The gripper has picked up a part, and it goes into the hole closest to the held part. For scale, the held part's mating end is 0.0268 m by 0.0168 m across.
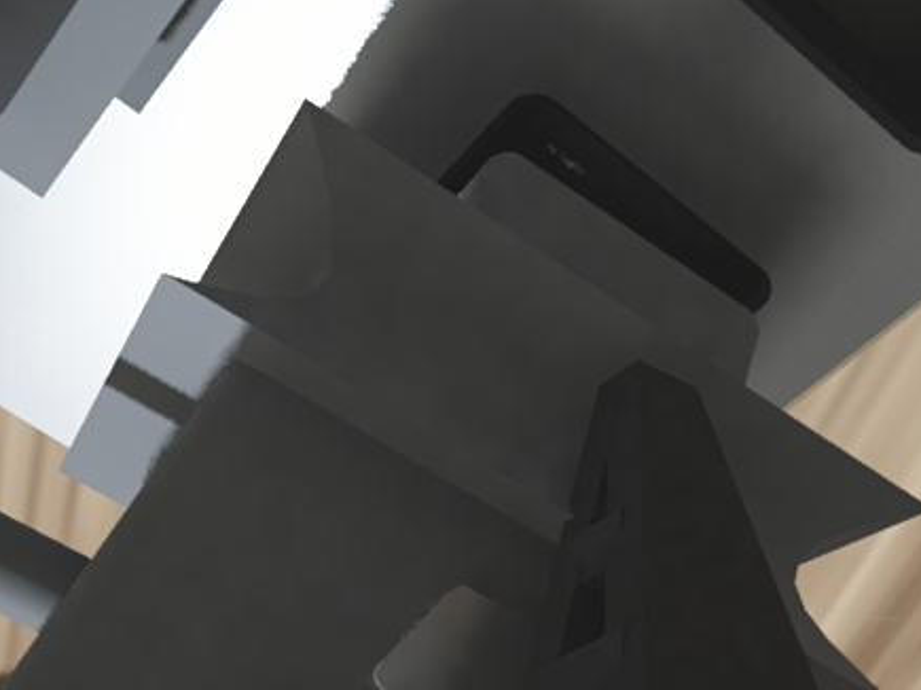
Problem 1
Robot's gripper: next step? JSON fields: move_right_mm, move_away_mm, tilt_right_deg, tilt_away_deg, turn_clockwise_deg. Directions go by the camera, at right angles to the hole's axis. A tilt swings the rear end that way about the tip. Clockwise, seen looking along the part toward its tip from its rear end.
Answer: {"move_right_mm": -0.4, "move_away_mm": 2.3, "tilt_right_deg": 8, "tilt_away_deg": -17, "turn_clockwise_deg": 5}
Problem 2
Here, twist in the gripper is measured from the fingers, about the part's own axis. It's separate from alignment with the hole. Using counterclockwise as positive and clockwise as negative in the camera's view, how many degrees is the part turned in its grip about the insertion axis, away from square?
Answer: +5°
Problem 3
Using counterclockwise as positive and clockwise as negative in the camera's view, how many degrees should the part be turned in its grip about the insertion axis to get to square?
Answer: -5°
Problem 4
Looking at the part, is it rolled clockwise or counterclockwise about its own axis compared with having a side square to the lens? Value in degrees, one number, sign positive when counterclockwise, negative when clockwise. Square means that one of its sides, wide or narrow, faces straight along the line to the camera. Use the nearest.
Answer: -16
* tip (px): (590, 277)
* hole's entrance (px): (591, 256)
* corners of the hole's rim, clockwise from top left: (532, 94), (770, 287), (641, 396), (410, 225)
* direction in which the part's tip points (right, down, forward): [0.26, -0.66, 0.70]
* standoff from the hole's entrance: 6.4 mm
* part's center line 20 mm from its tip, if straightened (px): (550, 436)
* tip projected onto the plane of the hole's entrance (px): (600, 237)
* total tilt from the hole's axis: 19°
